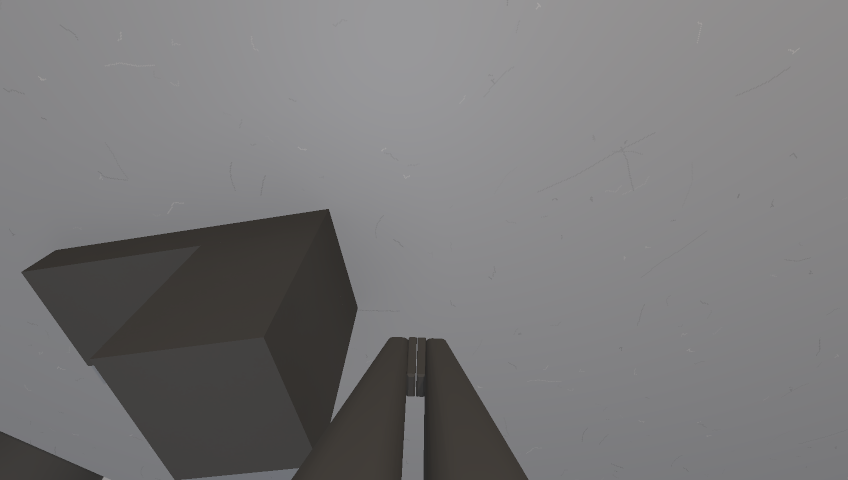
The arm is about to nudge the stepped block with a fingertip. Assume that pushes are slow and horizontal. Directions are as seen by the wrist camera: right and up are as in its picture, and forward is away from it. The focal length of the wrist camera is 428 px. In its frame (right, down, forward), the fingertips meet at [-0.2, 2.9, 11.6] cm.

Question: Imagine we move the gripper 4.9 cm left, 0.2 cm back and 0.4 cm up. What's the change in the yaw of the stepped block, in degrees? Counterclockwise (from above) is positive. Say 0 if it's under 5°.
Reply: 11
